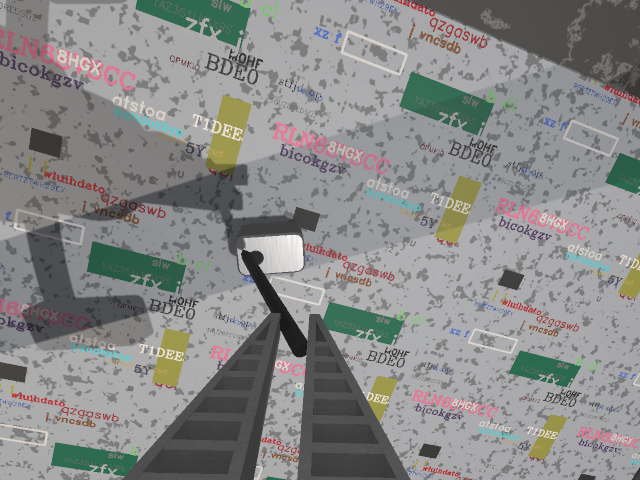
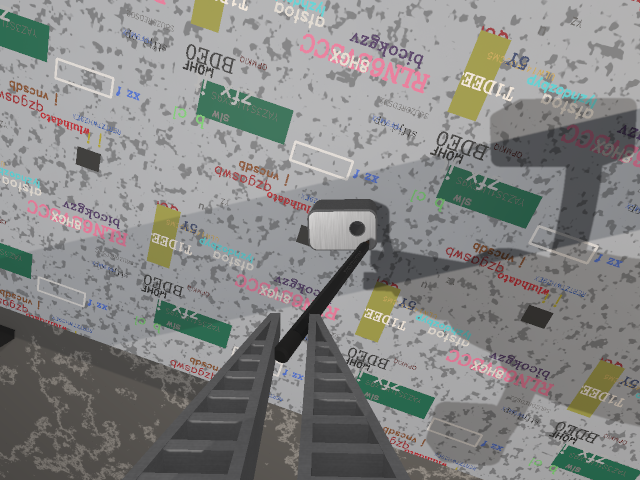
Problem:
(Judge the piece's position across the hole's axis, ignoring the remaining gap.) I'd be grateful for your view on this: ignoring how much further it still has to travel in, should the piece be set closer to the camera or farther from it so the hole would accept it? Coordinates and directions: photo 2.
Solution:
closer
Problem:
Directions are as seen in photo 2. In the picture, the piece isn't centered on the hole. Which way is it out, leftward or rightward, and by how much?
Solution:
Rightward, 8.7 mm
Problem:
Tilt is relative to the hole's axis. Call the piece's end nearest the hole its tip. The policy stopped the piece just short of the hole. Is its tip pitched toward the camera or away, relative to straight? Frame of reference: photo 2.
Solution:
Its tip is pitched toward the camera.
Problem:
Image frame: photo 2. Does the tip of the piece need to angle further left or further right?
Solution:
Further left
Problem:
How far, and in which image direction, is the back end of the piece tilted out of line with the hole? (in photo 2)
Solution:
14° to the left
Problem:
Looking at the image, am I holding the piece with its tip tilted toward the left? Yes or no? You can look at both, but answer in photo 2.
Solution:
No
